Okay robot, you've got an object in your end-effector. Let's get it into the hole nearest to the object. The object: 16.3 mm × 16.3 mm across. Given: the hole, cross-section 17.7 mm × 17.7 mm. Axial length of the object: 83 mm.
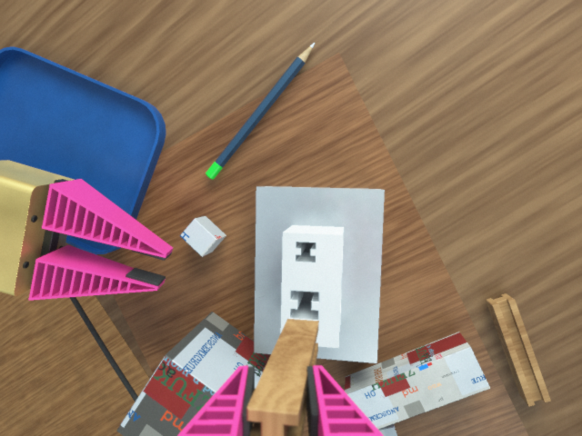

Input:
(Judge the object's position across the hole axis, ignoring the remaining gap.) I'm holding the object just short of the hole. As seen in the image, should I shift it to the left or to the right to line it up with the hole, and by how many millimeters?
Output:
To the left, 4 mm

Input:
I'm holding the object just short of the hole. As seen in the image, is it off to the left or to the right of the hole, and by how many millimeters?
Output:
To the right, 4 mm

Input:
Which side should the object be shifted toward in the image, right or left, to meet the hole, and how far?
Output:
Left, 4 mm
